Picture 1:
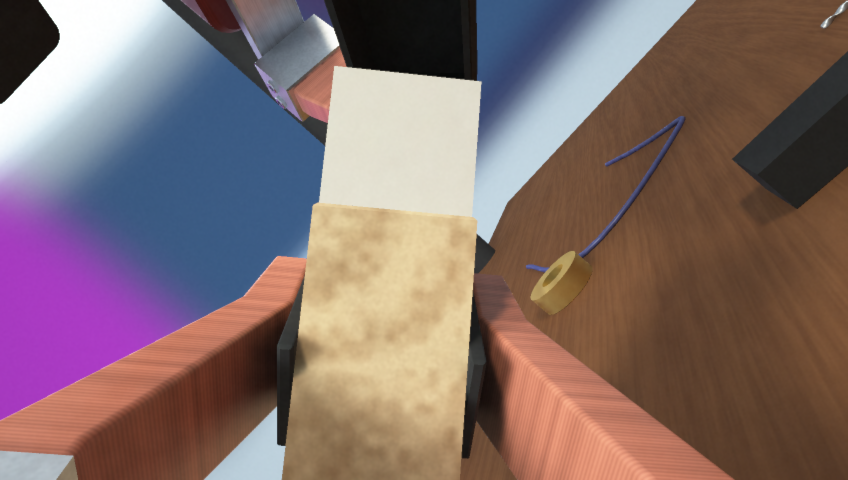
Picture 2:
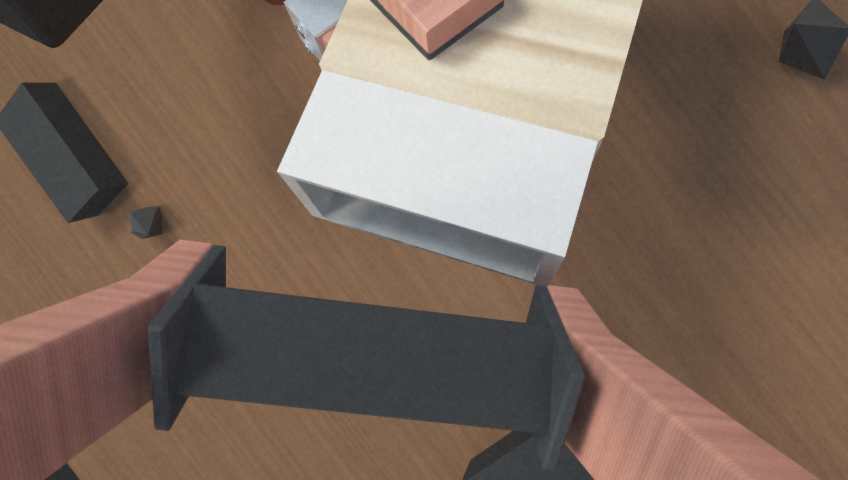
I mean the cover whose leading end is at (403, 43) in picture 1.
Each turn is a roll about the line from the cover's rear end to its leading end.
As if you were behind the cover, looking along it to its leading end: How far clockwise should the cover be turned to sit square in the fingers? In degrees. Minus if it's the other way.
0
